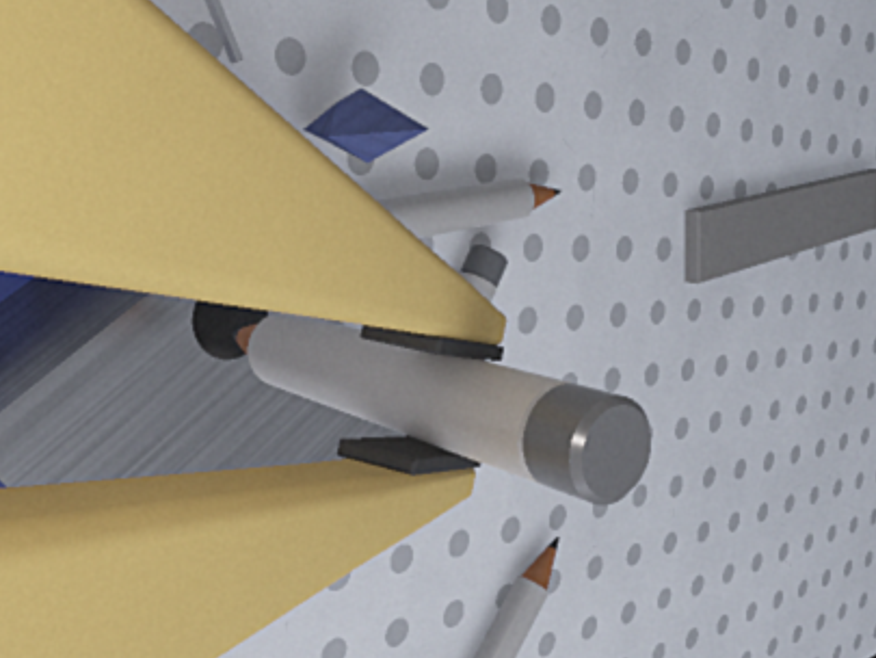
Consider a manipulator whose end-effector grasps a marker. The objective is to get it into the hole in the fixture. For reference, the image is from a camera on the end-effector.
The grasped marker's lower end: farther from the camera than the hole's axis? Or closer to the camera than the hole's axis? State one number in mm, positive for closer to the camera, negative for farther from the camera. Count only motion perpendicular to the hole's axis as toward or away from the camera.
+6
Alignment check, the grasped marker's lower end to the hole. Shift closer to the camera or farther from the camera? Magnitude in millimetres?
farther, 6 mm
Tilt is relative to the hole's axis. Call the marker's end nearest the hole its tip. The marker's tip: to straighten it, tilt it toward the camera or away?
Toward, by 8°.
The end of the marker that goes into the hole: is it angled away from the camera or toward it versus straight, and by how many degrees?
Away from the camera, 8°
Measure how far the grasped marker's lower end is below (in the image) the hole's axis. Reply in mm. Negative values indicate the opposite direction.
+3
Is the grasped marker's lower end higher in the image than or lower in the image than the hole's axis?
lower
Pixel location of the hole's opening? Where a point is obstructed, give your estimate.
(231, 317)
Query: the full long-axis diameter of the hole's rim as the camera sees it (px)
86 px
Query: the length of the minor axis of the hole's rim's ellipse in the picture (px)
75 px
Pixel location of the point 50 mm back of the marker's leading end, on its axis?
(369, 375)
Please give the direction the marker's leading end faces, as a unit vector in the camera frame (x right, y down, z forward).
[-0.64, -0.14, 0.75]
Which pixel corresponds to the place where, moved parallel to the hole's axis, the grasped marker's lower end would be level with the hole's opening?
(200, 324)
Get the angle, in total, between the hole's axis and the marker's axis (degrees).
8°
